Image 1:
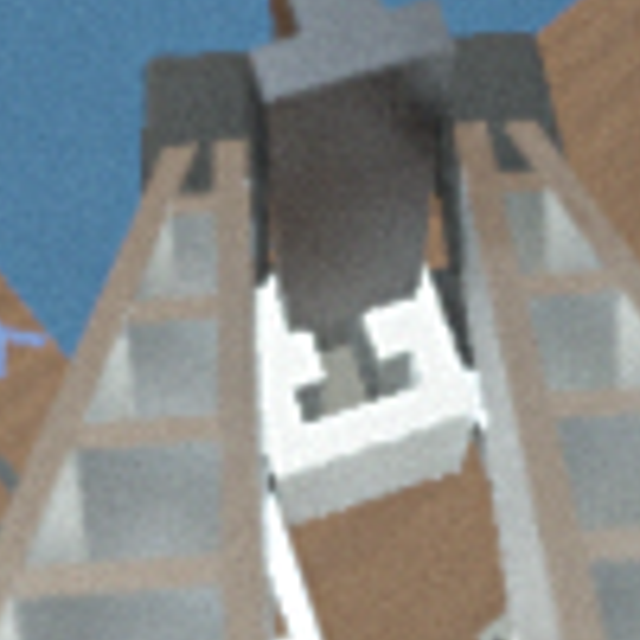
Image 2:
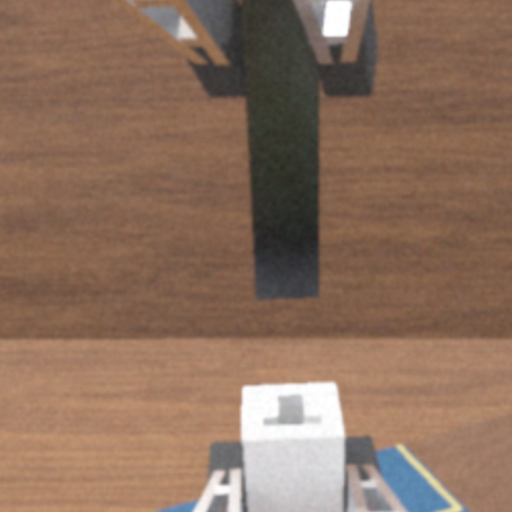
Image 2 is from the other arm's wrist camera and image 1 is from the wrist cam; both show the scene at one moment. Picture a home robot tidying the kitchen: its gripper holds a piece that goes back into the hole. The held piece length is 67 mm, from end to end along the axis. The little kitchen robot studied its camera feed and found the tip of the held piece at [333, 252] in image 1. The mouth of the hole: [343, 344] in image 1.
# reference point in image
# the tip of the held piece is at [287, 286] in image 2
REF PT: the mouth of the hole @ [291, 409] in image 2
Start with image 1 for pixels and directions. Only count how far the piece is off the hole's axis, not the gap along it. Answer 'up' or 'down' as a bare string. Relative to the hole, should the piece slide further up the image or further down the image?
down
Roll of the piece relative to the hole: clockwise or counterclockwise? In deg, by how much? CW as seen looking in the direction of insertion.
2° clockwise
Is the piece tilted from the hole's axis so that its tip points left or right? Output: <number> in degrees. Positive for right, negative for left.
0
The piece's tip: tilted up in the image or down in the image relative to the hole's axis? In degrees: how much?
0°
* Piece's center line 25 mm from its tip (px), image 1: [332, 174]
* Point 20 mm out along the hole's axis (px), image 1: [344, 298]
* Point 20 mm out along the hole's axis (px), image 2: [289, 322]
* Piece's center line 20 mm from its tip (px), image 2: [284, 181]
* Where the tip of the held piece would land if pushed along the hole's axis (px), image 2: [290, 402]
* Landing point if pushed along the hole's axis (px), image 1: [333, 318]
